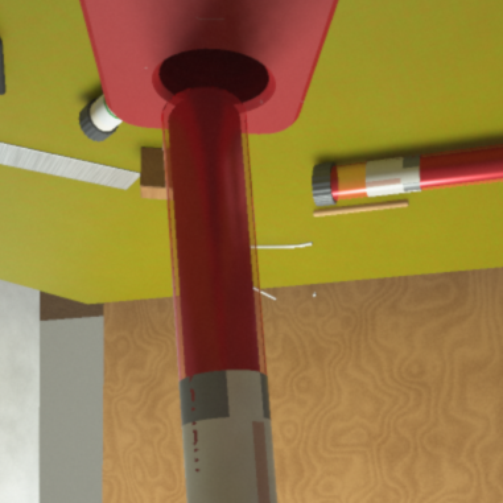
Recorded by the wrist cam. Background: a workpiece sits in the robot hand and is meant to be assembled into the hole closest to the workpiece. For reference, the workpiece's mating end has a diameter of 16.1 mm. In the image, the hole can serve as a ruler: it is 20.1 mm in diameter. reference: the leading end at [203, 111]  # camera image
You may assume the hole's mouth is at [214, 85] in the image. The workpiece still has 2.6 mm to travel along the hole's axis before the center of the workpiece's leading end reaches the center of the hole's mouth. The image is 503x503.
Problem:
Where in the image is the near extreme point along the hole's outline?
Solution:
[215, 53]

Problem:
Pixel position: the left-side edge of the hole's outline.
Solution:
[158, 82]

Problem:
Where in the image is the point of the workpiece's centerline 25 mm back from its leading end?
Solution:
[212, 238]

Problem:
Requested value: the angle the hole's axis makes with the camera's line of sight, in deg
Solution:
62

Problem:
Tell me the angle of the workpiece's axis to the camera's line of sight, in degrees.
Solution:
56

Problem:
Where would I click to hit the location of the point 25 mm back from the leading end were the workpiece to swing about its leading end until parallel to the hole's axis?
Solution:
[201, 245]

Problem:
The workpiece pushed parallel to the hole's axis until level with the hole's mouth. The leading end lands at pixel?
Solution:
[203, 97]

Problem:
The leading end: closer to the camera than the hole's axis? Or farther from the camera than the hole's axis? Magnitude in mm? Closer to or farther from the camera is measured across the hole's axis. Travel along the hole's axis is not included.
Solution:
4.7 mm farther

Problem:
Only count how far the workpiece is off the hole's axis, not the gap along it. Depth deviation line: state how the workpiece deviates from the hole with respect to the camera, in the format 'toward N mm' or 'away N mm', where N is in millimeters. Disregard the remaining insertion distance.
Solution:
away 4.7 mm

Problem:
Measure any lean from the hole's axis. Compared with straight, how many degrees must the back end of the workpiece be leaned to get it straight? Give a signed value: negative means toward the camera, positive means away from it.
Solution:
+8°

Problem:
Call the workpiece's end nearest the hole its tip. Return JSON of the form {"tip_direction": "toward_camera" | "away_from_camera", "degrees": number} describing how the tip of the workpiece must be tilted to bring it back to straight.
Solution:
{"tip_direction": "toward_camera", "degrees": 8}

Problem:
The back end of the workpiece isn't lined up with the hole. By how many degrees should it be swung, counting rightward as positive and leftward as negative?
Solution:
-5°

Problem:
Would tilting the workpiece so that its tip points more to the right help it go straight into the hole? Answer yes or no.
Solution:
yes

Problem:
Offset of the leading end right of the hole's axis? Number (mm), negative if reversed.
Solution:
-1.9

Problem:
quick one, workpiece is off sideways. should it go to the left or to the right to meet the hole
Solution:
to the right
